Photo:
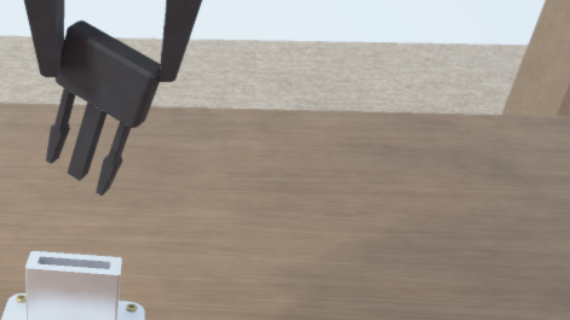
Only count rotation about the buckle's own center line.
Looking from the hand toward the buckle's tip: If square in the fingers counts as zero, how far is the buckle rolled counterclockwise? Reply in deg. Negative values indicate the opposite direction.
-27
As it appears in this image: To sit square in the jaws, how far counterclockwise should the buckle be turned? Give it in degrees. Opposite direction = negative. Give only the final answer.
27
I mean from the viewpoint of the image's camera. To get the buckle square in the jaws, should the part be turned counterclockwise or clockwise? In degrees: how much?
27° counterclockwise
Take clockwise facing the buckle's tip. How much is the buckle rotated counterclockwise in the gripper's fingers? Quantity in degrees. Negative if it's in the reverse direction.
27
